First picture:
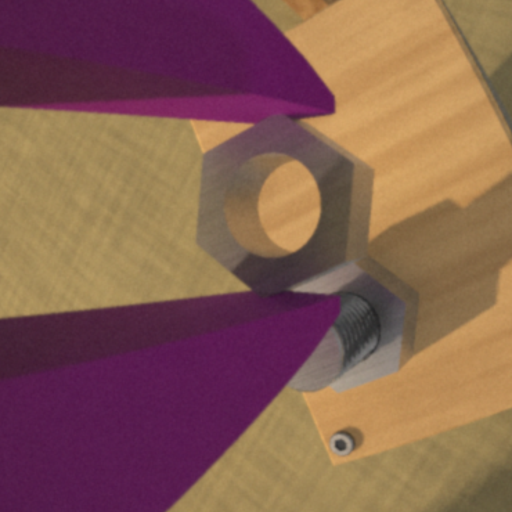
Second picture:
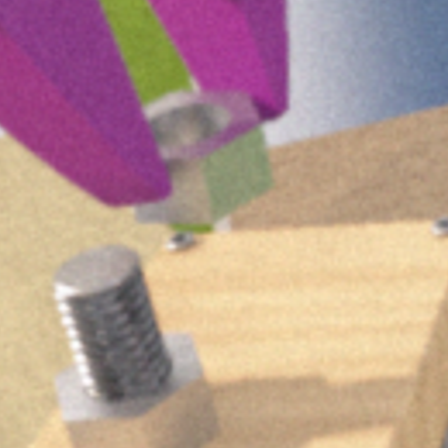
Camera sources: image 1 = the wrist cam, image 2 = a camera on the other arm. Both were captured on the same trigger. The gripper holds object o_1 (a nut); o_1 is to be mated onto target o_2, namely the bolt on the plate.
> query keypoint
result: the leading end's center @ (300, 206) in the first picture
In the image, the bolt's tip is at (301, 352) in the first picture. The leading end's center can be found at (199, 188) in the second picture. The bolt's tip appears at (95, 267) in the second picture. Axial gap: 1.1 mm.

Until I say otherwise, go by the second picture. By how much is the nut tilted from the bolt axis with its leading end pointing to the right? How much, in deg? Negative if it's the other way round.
-3
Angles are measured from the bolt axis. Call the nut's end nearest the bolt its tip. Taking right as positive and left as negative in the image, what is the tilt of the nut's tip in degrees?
-3°
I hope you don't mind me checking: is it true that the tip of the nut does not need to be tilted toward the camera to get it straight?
No
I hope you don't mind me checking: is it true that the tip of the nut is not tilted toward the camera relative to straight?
Yes
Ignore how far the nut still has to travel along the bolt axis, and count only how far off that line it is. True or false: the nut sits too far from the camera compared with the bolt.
True
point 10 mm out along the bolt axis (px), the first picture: (278, 365)
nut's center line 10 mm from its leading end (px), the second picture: (189, 141)
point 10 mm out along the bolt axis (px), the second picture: (80, 218)
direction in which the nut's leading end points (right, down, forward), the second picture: [0.11, 0.91, 0.41]
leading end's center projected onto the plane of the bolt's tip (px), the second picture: (200, 193)
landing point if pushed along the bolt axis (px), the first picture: (303, 206)
